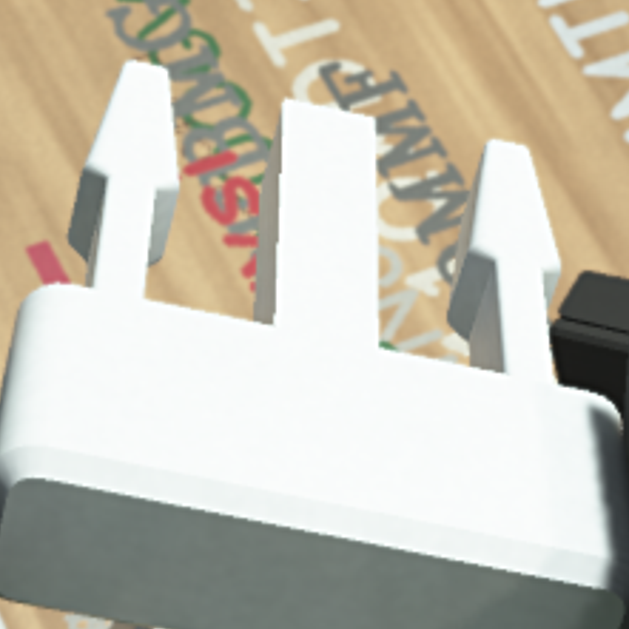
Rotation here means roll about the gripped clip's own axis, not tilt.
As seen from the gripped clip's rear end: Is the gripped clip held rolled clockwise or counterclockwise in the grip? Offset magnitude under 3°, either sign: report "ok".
clockwise
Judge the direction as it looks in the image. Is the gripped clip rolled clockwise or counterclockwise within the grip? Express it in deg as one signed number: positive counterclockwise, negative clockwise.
-14
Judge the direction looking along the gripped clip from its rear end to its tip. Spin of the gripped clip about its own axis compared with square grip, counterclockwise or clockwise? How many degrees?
clockwise, 14°
